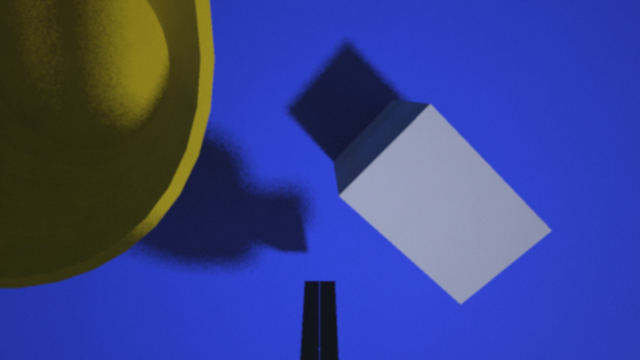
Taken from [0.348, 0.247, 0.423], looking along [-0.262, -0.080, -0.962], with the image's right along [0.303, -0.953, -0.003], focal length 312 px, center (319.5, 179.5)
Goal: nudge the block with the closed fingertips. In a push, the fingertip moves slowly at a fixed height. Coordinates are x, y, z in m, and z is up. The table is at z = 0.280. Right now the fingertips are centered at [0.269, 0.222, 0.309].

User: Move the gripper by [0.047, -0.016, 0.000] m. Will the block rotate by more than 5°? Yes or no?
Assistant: Yes
